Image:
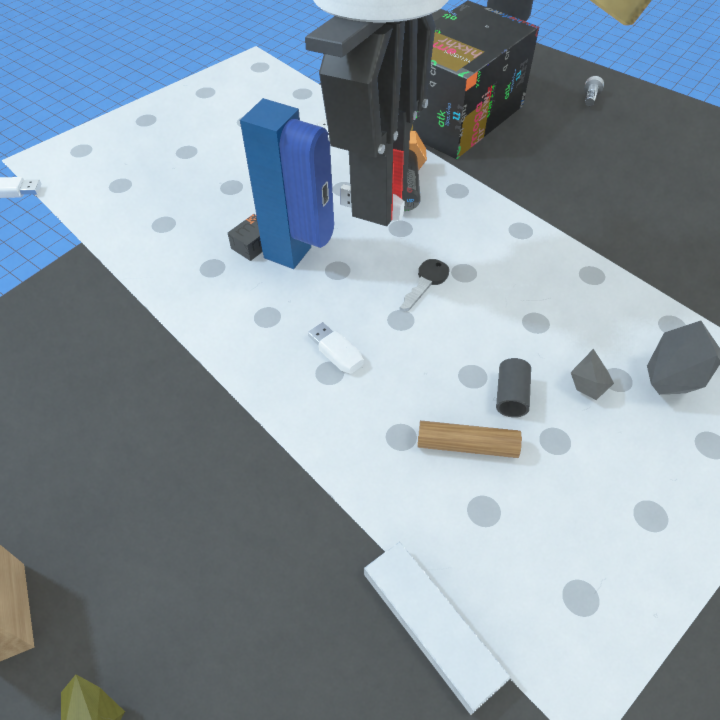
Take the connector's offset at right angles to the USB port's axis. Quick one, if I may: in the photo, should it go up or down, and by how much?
Down, 2.7 mm

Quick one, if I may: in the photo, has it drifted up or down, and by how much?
Up, 2.7 mm

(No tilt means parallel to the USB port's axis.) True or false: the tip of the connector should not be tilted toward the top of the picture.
False

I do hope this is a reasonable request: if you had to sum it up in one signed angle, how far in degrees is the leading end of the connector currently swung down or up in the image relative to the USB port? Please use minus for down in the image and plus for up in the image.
-2.9°

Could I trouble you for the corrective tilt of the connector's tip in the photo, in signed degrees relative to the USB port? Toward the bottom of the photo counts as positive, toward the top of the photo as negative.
-2.9°
